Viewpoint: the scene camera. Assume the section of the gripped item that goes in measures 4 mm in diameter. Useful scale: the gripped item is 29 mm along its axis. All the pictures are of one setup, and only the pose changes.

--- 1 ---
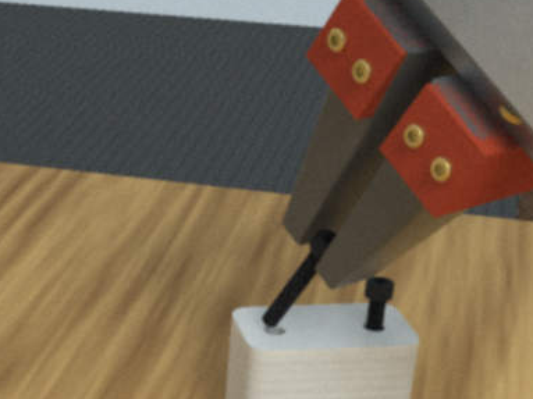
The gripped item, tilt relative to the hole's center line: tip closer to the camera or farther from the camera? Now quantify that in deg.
Farther, 22.4 degrees
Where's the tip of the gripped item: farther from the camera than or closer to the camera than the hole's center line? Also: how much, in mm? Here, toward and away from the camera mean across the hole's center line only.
Farther, 1.1 mm
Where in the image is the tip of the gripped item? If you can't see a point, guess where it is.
(269, 321)
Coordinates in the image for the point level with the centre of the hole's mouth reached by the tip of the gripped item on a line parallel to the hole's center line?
(268, 327)

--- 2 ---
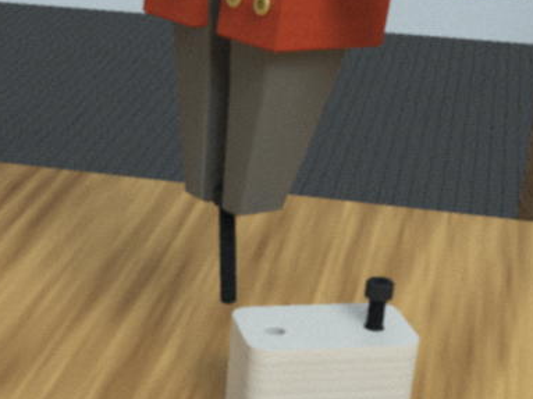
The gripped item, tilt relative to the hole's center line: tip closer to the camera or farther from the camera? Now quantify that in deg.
Farther, 4.4 degrees
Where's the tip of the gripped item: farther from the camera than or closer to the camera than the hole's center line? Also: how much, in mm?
Farther, 13.4 mm
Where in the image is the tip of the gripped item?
(228, 300)
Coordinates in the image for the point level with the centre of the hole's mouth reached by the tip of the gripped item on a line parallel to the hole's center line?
(228, 301)

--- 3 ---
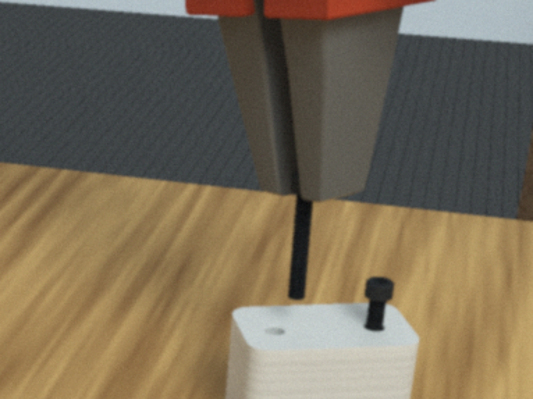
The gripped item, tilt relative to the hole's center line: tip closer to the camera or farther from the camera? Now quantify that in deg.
Closer, 0.1 degrees
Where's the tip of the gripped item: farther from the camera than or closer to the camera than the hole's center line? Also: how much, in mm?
Farther, 3.5 mm
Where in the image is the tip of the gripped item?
(296, 297)
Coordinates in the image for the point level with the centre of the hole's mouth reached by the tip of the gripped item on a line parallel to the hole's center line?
(293, 325)

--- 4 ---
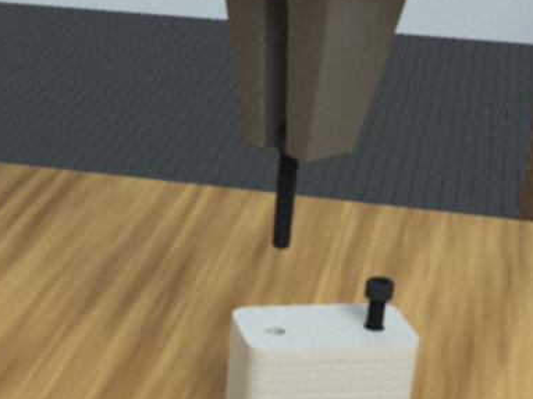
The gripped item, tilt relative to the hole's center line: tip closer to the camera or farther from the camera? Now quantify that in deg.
Farther, 15.8 degrees
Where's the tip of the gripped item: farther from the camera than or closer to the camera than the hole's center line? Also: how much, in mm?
Closer, 1.5 mm
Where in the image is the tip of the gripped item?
(281, 244)
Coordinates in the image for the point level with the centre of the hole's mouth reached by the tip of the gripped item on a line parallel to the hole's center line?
(272, 332)
